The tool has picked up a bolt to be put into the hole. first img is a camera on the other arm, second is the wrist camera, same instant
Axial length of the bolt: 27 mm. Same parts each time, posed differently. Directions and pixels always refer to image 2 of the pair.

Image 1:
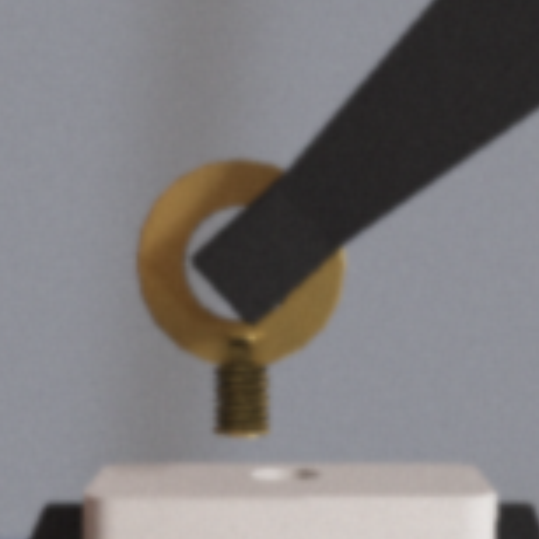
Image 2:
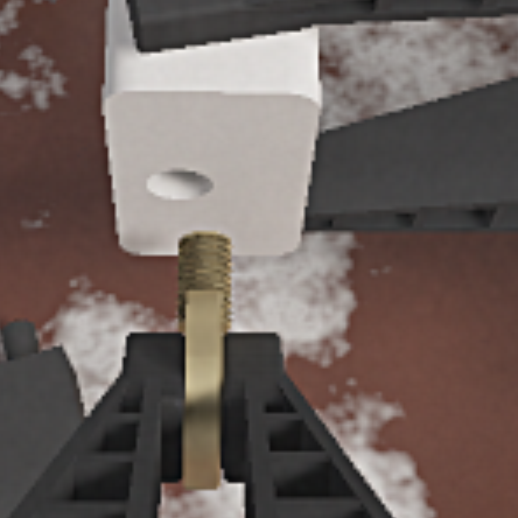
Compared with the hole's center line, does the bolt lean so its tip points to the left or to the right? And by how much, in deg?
0°

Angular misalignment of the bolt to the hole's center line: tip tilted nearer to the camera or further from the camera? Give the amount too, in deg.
0°

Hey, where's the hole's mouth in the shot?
(179, 185)

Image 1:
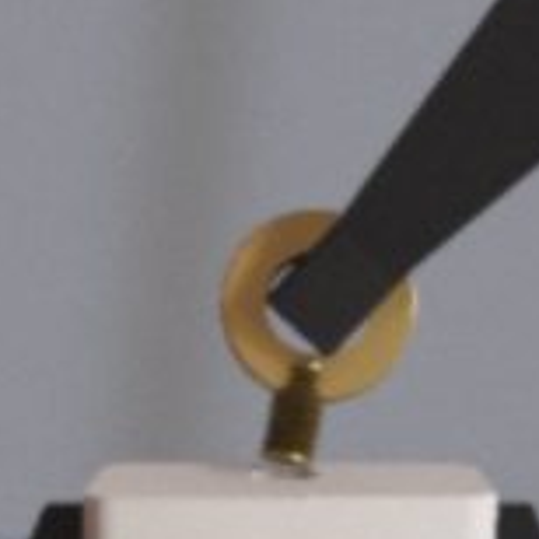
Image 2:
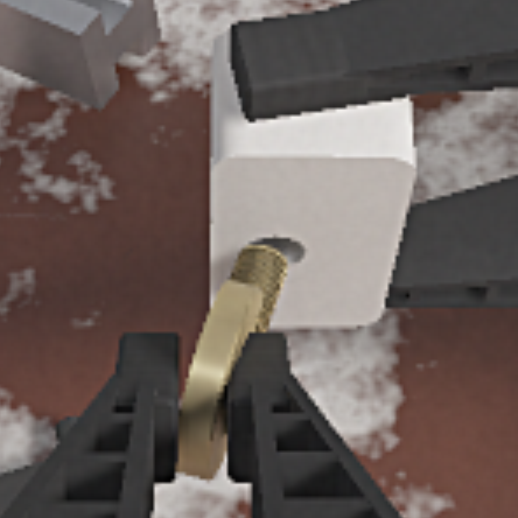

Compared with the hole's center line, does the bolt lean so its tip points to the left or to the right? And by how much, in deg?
right, 16°

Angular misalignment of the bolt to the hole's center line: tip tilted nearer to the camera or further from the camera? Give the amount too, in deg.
further, 13°

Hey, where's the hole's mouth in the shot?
(274, 252)

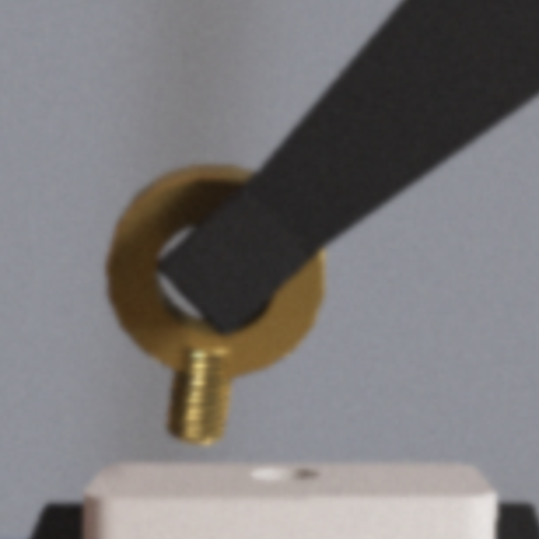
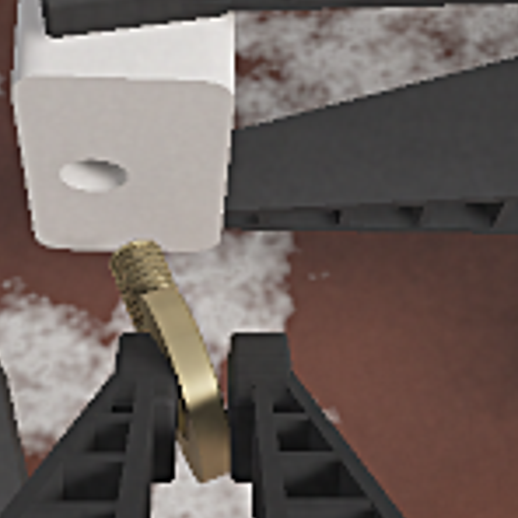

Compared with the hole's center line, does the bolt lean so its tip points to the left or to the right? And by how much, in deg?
left, 20°

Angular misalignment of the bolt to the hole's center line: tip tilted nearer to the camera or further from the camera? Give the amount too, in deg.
further, 10°

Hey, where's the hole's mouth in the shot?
(94, 175)

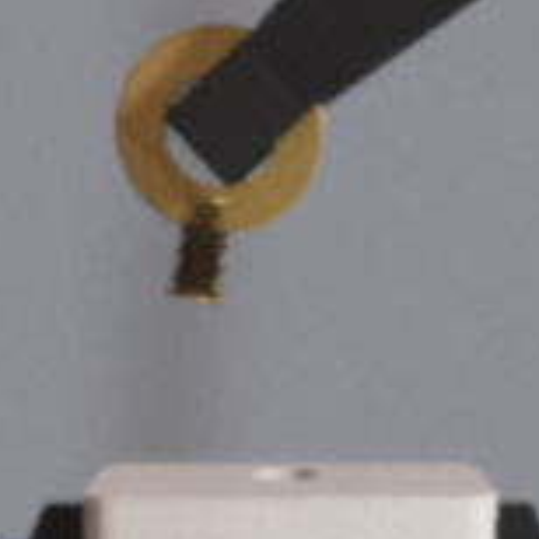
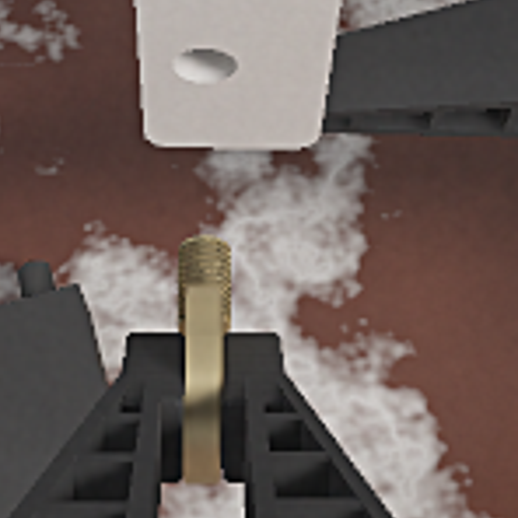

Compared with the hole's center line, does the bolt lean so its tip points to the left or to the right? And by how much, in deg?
0°

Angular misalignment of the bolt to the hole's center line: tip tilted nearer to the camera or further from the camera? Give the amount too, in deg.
further, 9°

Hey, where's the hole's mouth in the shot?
(205, 65)
